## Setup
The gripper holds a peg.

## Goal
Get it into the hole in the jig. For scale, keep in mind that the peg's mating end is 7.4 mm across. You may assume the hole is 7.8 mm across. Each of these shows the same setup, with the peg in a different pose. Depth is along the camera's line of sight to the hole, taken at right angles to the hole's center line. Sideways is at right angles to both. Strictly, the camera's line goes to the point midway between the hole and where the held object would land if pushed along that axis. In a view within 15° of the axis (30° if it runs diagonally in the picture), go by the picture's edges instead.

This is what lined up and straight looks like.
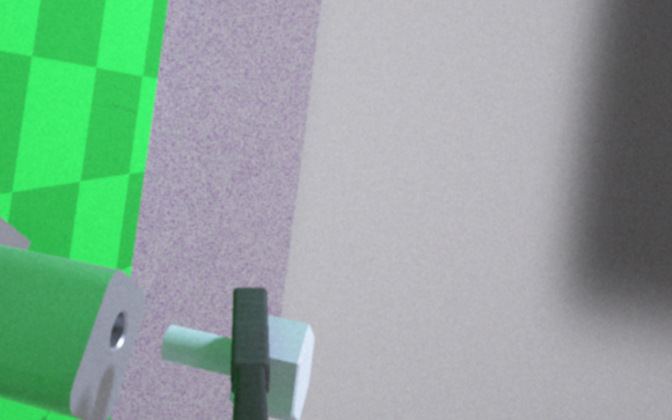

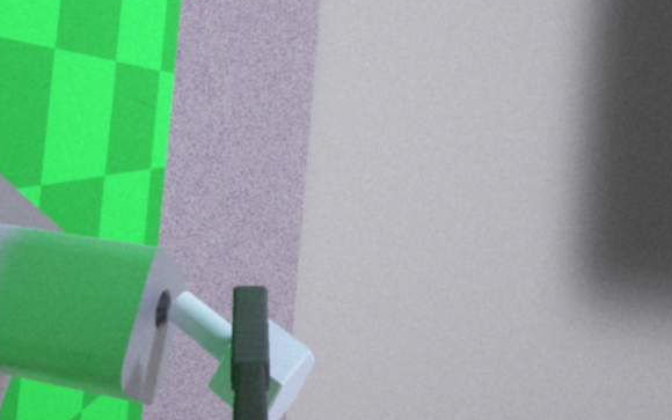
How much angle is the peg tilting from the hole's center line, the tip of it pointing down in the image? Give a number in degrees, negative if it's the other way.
-26

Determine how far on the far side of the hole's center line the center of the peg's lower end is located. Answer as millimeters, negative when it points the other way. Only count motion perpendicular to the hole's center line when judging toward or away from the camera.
2

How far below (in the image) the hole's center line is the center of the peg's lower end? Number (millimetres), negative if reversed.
-1
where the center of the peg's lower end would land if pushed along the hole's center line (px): (166, 303)

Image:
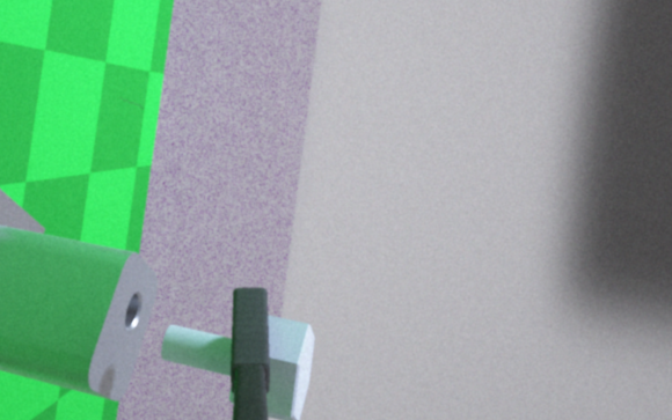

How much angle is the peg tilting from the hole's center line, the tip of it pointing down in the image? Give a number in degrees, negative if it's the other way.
0

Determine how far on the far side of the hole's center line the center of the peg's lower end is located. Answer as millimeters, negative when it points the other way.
-5

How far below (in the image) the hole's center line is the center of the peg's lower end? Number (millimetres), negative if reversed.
5
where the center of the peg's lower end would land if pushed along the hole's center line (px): (119, 330)

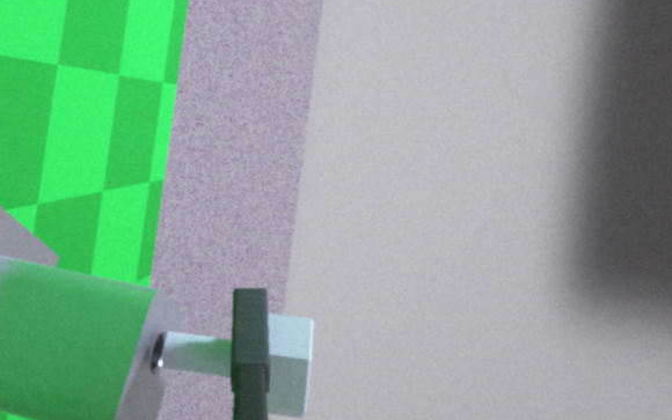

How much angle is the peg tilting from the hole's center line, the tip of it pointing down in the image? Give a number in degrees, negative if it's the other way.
5

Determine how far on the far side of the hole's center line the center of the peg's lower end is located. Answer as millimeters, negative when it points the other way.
-1

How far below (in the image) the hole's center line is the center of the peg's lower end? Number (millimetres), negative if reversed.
-1
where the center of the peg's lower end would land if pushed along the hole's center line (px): (158, 347)

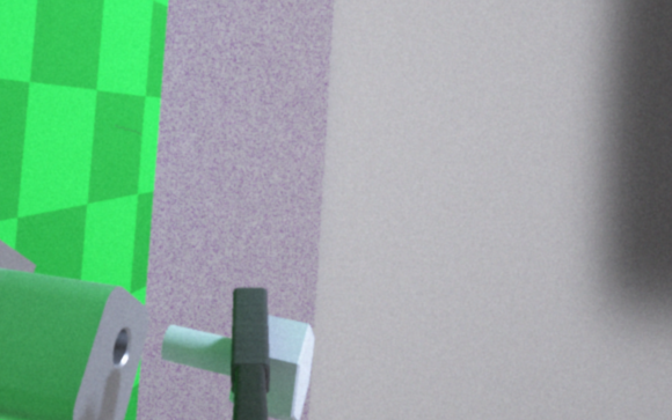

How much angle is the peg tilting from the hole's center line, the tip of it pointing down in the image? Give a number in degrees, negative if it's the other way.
-3

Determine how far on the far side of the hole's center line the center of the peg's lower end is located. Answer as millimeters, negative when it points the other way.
-1

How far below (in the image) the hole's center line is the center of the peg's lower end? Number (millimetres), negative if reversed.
-3
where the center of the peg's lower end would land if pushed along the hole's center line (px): (122, 334)

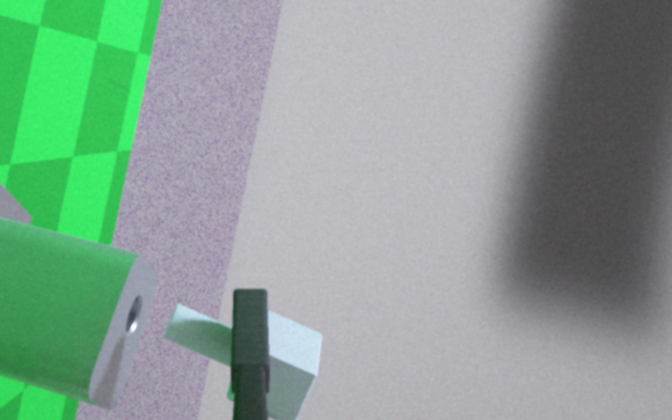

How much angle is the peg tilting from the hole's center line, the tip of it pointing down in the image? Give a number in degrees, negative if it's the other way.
-8

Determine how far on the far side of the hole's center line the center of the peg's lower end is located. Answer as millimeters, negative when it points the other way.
-5

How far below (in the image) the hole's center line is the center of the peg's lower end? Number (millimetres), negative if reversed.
-1
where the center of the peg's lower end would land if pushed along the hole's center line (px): (129, 309)

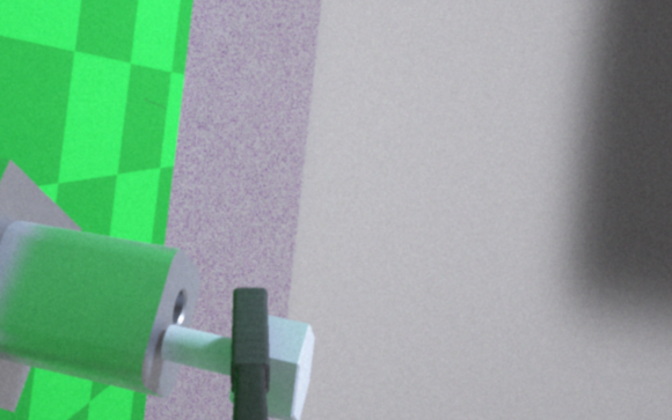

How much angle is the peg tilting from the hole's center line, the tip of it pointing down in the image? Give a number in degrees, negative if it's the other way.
-1

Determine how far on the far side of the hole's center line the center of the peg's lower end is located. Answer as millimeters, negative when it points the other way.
-7

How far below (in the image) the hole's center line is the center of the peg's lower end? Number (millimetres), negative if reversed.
8
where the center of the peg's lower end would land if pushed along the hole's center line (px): (162, 341)

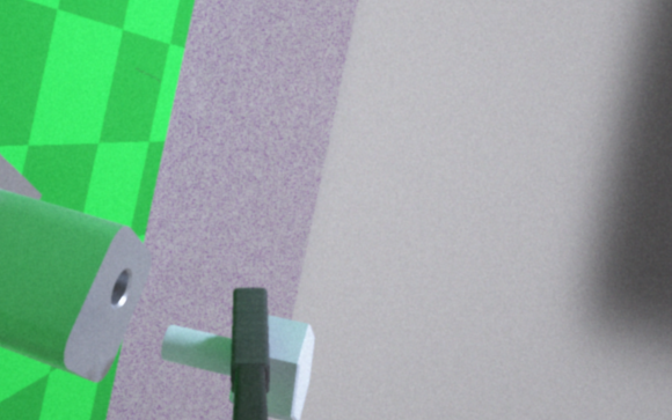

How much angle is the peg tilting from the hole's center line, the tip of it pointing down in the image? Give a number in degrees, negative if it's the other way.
5

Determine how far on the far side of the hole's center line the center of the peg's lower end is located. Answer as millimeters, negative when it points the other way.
8

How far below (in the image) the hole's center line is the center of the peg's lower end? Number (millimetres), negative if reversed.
7
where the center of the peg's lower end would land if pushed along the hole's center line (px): (123, 326)
